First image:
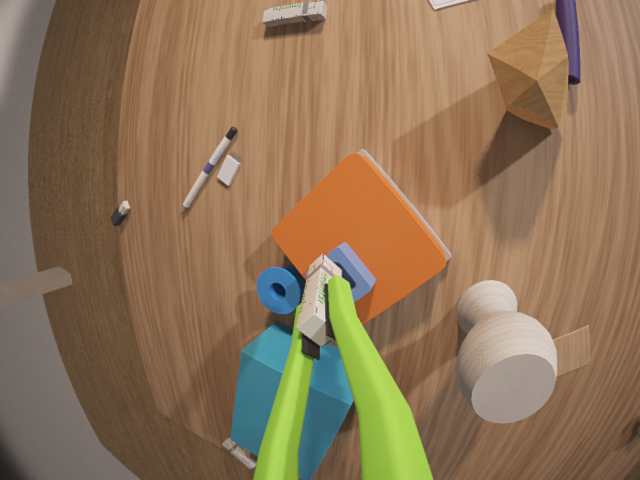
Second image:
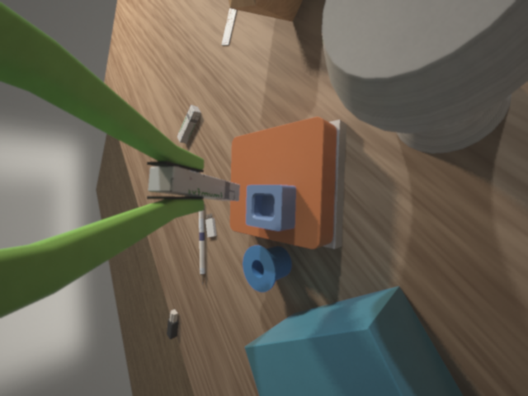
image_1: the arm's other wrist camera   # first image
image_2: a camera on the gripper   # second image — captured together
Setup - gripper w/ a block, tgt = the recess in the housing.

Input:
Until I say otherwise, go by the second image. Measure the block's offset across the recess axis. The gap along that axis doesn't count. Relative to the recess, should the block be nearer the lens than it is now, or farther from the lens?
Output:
Nearer
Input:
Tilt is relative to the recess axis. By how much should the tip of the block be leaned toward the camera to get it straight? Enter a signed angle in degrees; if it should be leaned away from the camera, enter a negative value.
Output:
20°
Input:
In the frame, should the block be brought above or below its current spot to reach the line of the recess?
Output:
Below
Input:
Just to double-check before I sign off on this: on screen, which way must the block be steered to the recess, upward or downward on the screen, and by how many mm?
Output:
Downward, 9.9 mm
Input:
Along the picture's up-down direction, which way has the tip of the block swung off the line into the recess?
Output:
Downward
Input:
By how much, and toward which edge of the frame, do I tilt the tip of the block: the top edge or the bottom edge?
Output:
5° toward the top edge
